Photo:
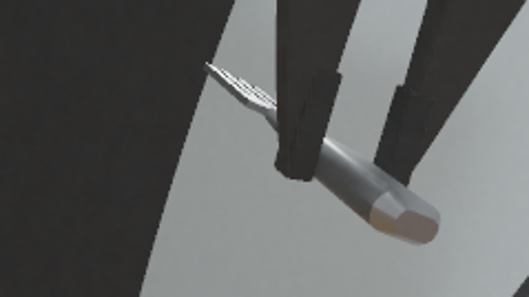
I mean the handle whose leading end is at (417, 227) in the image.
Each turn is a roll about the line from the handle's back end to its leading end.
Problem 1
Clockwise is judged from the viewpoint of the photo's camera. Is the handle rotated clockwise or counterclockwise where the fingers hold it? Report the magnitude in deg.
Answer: 12° clockwise
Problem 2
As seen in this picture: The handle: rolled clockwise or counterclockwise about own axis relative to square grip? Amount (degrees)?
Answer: 12° clockwise
